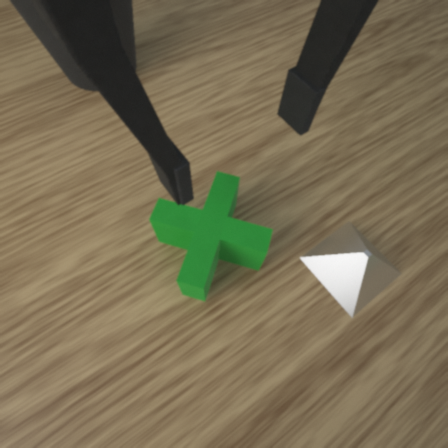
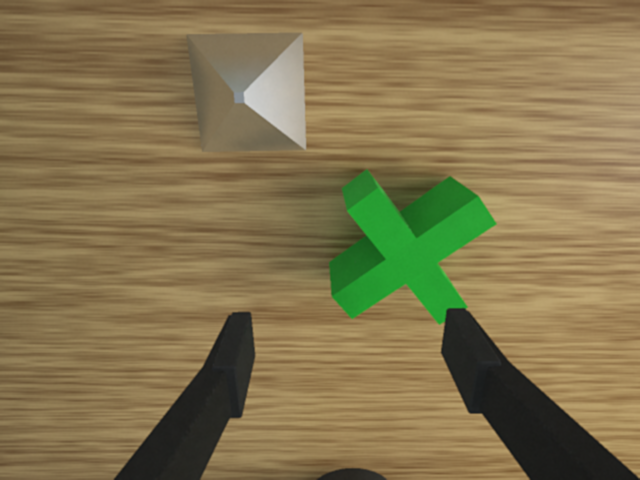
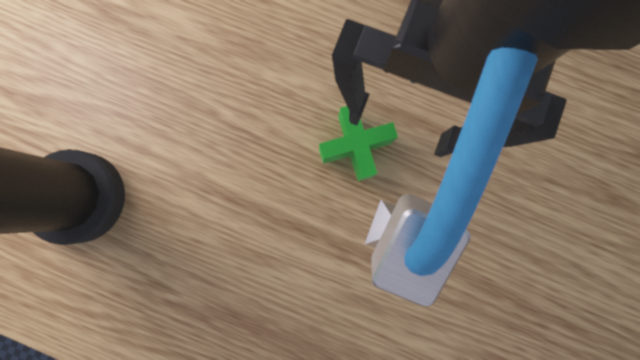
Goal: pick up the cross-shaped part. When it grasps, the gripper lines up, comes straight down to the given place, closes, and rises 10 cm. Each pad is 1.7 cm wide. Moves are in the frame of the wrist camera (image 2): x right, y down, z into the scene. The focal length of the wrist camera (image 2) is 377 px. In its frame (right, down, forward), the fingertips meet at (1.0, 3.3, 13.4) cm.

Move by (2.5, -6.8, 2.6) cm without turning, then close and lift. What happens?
A finger catches its edge, and pushes it aside.

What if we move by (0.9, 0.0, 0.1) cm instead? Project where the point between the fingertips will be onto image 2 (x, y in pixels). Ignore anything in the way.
(372, 331)
